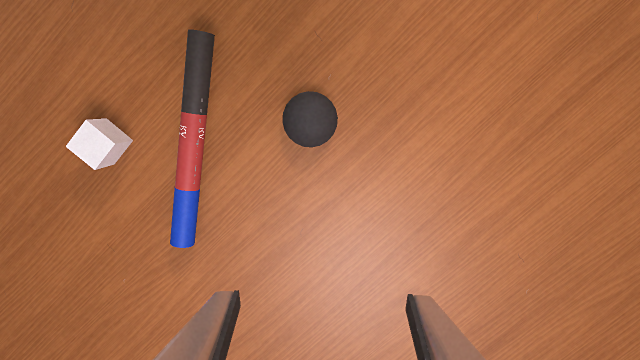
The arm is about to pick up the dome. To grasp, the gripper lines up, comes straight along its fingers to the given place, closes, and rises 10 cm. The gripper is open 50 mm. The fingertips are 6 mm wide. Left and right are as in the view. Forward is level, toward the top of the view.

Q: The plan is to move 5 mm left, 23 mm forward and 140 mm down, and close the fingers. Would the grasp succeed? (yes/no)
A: no

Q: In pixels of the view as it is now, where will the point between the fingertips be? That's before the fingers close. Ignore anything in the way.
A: (316, 158)

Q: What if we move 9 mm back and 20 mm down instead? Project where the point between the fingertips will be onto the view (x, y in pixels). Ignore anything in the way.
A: (323, 293)
